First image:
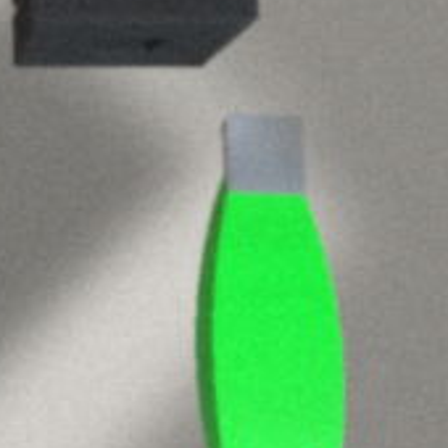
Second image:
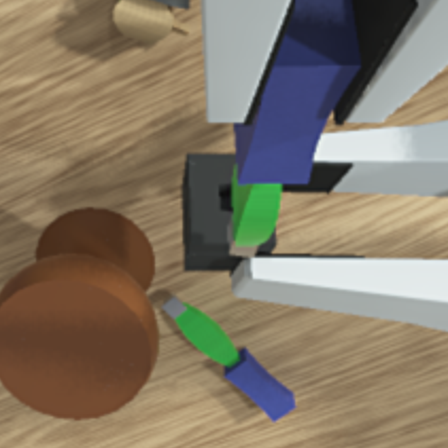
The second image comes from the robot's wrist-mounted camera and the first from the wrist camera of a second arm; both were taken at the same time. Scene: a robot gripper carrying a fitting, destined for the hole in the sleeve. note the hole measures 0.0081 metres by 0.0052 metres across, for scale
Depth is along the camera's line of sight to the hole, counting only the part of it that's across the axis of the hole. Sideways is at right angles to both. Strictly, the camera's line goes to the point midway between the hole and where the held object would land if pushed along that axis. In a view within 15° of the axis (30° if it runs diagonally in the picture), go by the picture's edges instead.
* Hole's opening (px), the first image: (125, 47)
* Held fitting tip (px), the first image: (255, 118)
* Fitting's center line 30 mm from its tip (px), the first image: (269, 419)
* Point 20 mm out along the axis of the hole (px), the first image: (136, 234)
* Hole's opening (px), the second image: (230, 196)
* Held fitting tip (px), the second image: (240, 241)
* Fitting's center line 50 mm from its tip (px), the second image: (275, 127)
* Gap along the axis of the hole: 8.0 mm
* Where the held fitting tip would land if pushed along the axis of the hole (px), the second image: (235, 252)
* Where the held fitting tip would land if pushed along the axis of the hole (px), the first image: (249, 46)
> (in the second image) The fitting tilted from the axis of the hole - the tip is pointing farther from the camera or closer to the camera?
Closer
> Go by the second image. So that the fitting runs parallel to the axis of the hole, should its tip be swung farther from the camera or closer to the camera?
Farther
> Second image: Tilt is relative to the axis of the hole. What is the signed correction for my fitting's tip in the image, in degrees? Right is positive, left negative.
-2°
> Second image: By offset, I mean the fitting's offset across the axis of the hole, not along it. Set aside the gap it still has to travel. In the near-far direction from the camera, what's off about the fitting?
It's too near the camera.
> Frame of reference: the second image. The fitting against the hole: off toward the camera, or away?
toward the camera
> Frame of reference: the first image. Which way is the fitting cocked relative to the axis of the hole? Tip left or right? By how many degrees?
Right, 2 degrees
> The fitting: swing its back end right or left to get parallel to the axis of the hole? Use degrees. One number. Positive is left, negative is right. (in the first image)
-2
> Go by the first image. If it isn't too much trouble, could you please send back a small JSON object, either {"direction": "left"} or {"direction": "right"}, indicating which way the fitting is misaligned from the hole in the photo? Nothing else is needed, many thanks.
{"direction": "right"}
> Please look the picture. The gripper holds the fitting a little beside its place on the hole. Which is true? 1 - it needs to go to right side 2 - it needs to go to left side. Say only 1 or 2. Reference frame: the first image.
2
